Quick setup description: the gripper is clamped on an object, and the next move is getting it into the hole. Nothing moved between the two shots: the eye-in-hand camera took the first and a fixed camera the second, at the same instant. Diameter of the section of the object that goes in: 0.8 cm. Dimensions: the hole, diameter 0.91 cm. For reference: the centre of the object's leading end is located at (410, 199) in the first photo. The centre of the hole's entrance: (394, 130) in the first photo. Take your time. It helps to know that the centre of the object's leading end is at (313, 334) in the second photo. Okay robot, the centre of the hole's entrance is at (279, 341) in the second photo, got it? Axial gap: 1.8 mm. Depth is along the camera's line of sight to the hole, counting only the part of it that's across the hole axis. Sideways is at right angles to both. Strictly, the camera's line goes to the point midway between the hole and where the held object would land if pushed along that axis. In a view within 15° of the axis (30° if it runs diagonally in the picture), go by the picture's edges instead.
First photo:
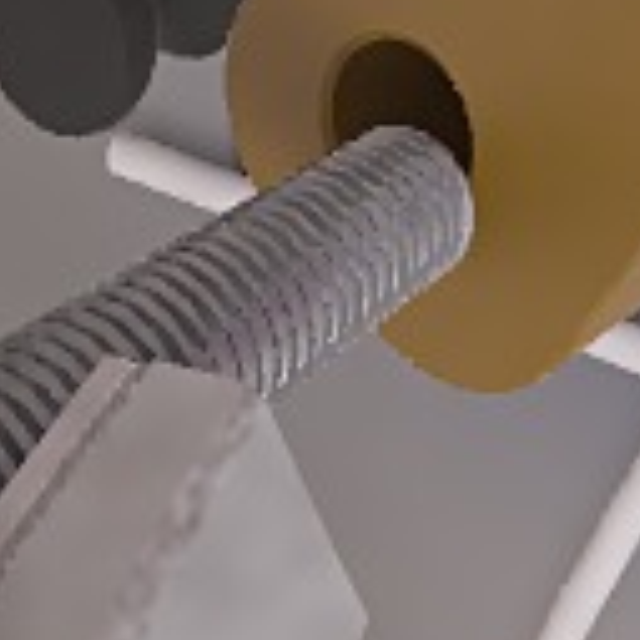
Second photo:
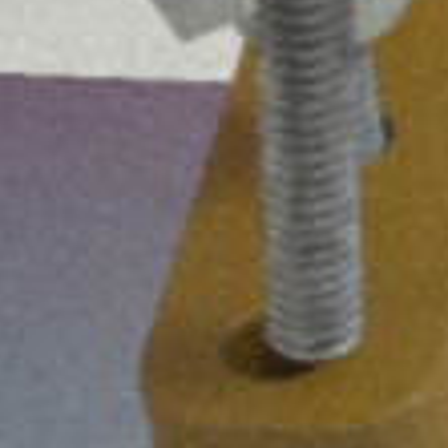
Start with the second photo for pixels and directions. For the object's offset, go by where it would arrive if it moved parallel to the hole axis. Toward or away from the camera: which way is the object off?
Toward the camera
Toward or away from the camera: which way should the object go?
Away from the camera
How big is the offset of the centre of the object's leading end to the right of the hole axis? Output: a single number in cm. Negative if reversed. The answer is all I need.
+0.28
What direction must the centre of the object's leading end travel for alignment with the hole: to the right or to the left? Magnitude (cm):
0.28 cm left
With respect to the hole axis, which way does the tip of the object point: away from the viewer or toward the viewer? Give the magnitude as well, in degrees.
2 degrees toward
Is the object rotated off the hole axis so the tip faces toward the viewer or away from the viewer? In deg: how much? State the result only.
2 degrees toward
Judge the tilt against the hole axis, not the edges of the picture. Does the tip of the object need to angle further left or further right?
Further right
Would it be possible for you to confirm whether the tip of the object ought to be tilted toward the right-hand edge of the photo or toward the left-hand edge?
It ought to be tilted toward the right-hand edge.
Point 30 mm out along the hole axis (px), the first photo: (6, 302)
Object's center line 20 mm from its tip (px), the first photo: (212, 330)
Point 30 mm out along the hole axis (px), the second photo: (228, 39)
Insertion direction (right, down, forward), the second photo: [0.11, 0.76, 0.64]
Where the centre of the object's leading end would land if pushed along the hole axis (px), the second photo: (316, 350)
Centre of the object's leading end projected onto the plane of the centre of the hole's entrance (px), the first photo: (427, 190)
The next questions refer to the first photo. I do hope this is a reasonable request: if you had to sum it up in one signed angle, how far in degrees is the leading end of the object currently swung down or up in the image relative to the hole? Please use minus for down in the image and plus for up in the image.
+3°
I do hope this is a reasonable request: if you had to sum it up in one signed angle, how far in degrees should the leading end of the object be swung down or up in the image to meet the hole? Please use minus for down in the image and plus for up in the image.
-3°
